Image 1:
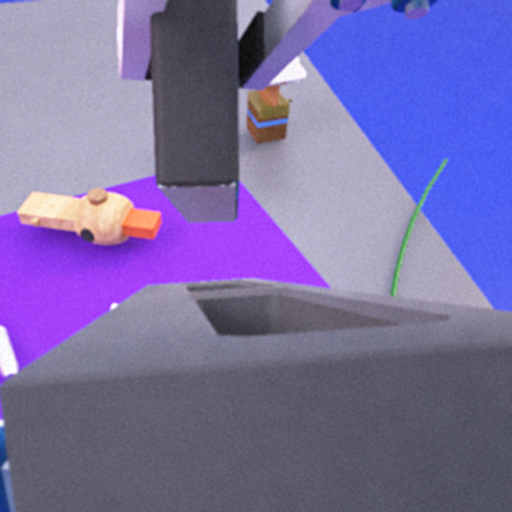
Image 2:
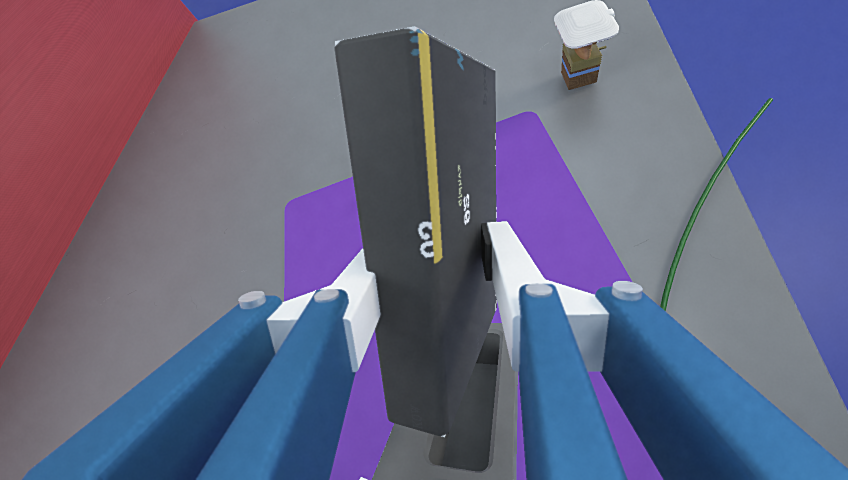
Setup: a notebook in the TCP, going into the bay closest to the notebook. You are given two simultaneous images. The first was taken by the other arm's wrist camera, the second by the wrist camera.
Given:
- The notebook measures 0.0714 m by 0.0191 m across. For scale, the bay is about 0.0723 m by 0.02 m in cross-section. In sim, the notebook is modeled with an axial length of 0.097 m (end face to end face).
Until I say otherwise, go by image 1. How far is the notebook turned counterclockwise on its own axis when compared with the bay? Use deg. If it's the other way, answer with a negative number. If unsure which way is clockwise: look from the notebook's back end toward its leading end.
-7
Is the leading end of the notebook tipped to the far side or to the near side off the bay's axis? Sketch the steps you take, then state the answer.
If it were straight, the notebook would be seen about 96° from end-on
It's seen about 98° from end-on
Its back end leans 98 - 96 = 2° to the far side, so its leading end points to the near side
Final answer: Near side
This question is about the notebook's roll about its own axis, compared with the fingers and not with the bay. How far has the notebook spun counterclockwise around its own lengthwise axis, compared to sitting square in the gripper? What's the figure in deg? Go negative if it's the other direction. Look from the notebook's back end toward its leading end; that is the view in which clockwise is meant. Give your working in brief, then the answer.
Across its leading end, its midline runs from (177, 209) to (235, 207)
Square in the fingers, that would run from (177, 208) to (233, 209)
So it's rolled about 17° clockwise
Final answer: -17
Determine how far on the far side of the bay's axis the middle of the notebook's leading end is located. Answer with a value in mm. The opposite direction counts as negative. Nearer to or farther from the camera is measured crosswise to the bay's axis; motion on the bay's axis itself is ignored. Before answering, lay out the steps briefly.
Image 1: leading end at (206, 208), bay at (219, 284)
Image 2: leading end at (453, 352), bay at (471, 381)
Let g be the gap along the axis, d the offset away from image 1's camera, and s the offset to the right in image 1
s ≈ -2.5 mm
In image 1 it looks 22.3 mm out along the axis: 1.0 g + 0.04 d = 22.3
In image 2 it looks 10.4 mm out along the axis: 0.73 g + 0.65 d - 0.19 s = 10.4
Solving: g = 22.7 mm, d = -10.2 mm
Final answer: -10.2
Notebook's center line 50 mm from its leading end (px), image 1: (202, 25)
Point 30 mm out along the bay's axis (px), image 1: (213, 187)
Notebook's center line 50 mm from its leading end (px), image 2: (446, 222)
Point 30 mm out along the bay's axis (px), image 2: (465, 320)
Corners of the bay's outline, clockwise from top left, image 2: (461, 329), (500, 331), (487, 469), (425, 460)
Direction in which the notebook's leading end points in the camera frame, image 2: [0.07, 0.94, 0.33]
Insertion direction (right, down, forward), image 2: [0.12, 0.93, 0.34]
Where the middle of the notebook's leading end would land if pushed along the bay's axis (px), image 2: (459, 399)
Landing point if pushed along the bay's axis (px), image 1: (211, 286)
